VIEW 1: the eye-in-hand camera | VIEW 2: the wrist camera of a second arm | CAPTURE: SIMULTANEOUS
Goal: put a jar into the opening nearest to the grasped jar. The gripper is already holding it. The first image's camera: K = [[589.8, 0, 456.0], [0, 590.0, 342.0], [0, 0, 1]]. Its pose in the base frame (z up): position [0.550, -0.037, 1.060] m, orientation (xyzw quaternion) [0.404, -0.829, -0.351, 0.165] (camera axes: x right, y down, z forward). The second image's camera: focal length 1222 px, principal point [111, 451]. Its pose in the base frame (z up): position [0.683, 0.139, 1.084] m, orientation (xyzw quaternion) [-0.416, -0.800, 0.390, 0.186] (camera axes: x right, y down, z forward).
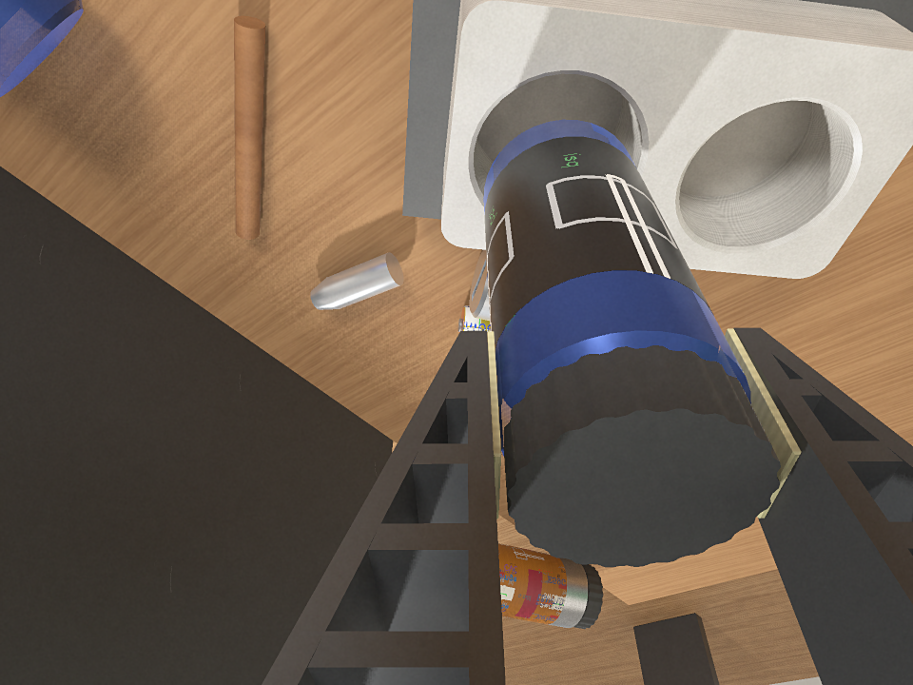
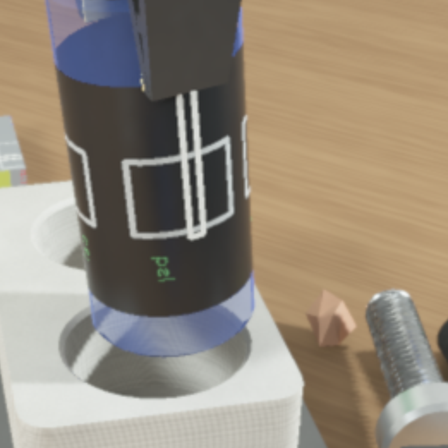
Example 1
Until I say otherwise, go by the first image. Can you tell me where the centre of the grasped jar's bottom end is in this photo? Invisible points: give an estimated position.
[558, 191]
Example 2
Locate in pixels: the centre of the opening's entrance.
[557, 161]
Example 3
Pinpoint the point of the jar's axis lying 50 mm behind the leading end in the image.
[587, 301]
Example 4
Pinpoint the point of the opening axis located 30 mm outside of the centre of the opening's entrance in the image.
[571, 224]
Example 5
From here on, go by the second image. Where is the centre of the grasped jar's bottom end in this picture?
[173, 314]
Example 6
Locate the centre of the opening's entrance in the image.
[154, 341]
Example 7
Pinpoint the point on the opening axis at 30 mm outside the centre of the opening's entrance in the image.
[154, 236]
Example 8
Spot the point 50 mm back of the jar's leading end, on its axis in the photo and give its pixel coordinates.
[155, 128]
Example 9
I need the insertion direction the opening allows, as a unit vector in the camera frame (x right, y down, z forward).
[0.03, 0.78, 0.63]
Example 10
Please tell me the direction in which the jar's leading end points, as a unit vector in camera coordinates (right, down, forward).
[0.11, 0.76, 0.64]
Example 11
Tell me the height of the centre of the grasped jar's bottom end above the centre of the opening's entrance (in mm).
7.2 mm
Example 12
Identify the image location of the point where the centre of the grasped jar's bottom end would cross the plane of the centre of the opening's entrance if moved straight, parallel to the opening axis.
[173, 338]
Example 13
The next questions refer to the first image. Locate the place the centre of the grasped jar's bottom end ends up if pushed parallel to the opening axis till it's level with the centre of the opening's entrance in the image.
[555, 177]
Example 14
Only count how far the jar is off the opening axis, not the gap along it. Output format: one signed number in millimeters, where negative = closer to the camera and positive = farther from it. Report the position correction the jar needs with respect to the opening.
-4.7
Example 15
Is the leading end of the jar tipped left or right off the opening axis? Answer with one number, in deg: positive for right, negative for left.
-1
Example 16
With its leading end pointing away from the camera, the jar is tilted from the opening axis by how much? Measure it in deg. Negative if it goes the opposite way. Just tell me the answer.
5
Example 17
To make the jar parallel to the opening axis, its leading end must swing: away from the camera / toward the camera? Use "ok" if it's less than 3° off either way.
toward
